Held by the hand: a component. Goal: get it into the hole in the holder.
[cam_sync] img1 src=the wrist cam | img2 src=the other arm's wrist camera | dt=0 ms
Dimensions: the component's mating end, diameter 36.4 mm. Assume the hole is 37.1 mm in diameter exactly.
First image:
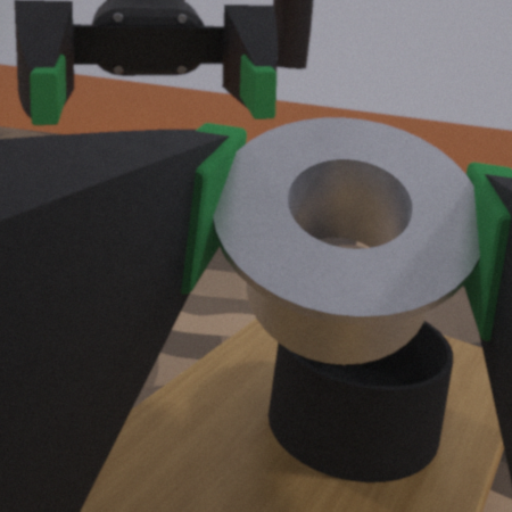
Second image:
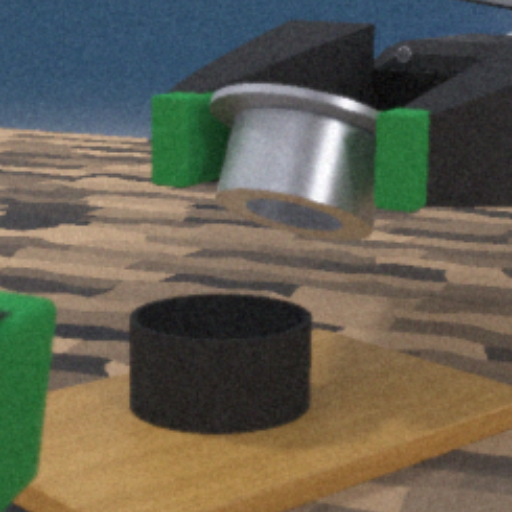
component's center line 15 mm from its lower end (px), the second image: x=308, y=153
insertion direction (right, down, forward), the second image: [-0.03, 0.98, 0.18]

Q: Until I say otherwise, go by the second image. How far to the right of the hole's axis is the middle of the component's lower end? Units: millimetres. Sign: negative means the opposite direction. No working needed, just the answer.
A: +15.8

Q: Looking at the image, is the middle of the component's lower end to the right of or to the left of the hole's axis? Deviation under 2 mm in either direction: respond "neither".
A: right
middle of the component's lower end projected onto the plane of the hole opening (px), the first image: x=324, y=376
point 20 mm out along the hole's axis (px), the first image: x=379, y=254
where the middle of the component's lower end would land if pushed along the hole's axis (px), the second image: x=292, y=302
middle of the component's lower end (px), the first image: x=338, y=280
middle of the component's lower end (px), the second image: x=294, y=215
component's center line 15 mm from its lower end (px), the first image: x=346, y=227
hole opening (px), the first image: x=366, y=338
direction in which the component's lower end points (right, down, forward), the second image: [-0.21, 0.95, -0.25]
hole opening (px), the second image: x=221, y=315
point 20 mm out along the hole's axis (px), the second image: x=222, y=226

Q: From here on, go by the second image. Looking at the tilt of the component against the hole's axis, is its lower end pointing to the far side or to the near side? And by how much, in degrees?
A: 24° to the near side

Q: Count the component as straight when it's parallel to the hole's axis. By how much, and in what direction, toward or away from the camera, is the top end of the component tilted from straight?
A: 24° away from the camera

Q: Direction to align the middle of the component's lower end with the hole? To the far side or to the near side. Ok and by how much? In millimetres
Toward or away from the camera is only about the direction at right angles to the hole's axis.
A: 12.2 mm to the near side

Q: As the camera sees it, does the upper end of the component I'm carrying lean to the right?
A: Yes

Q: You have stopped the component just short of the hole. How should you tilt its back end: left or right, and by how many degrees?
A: Left, 12°

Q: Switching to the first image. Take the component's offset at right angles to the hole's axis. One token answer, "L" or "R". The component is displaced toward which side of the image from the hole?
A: L
